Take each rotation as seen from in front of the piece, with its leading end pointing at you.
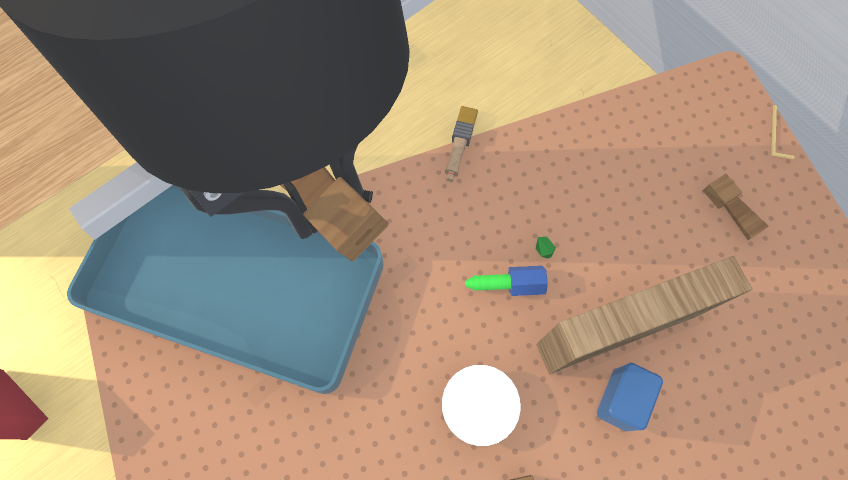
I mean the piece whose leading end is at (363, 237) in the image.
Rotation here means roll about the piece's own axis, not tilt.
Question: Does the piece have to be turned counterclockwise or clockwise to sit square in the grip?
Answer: clockwise
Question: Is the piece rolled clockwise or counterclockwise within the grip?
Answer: counterclockwise
